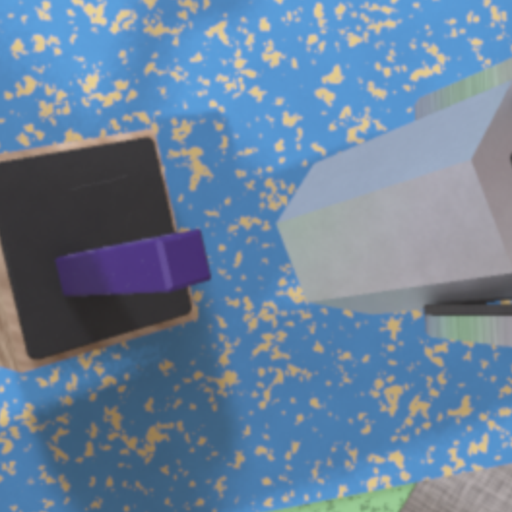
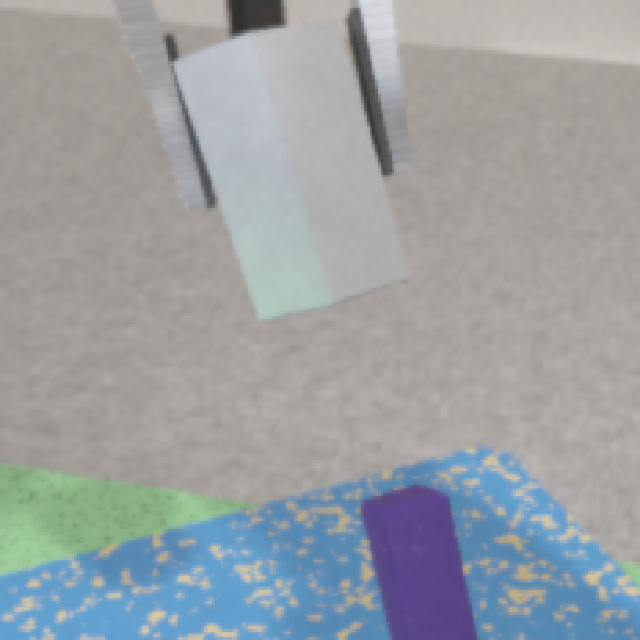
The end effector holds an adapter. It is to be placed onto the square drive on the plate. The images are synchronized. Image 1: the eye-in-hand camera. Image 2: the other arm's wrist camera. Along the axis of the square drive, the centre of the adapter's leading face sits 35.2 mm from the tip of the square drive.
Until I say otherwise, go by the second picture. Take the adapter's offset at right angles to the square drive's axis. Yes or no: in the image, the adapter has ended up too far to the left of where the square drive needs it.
Yes
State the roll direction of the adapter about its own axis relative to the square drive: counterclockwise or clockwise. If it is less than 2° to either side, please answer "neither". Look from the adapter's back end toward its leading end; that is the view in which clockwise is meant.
counterclockwise
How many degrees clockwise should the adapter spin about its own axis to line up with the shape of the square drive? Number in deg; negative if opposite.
7
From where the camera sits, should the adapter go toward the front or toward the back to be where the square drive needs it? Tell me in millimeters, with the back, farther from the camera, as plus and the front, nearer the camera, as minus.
-14.1 mm
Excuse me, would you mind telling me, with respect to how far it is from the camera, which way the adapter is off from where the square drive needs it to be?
Too far from the camera
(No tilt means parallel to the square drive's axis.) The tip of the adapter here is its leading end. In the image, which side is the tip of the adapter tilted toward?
Right
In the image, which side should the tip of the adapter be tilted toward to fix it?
Left
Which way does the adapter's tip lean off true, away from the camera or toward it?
Away
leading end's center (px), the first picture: (342, 239)
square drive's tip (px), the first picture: (186, 259)
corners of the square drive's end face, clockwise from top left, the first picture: (162, 242), (200, 232), (210, 276), (172, 287)
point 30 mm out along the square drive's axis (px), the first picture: (266, 249)
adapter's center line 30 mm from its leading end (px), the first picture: (476, 205)
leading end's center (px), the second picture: (337, 295)
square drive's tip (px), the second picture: (402, 495)
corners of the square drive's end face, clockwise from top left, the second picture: (364, 499), (417, 483), (441, 491), (386, 508)
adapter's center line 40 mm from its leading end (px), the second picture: (264, 61)
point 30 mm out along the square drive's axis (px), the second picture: (365, 326)
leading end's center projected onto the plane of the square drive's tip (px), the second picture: (380, 482)
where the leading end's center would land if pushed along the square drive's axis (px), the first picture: (238, 252)
